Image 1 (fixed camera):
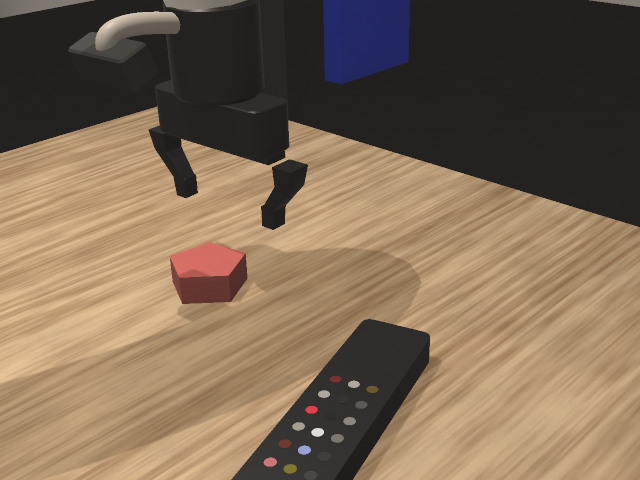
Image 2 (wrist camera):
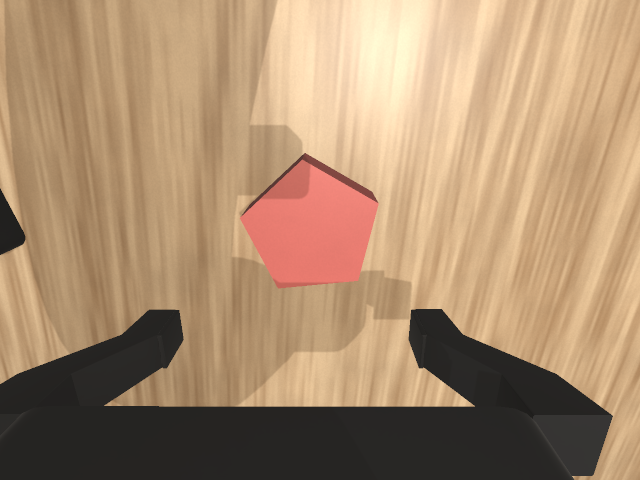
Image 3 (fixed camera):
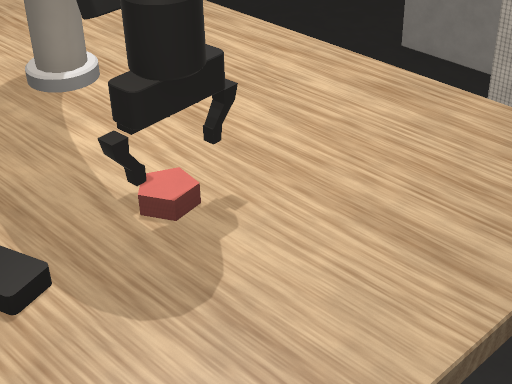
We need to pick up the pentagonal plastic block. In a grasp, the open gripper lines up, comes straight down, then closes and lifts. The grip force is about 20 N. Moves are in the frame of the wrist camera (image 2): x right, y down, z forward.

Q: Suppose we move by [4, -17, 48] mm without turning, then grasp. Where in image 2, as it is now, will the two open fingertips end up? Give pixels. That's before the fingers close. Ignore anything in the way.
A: [225, 267] and [393, 267]

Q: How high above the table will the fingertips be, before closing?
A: 8 mm

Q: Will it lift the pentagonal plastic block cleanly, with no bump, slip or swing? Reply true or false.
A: true
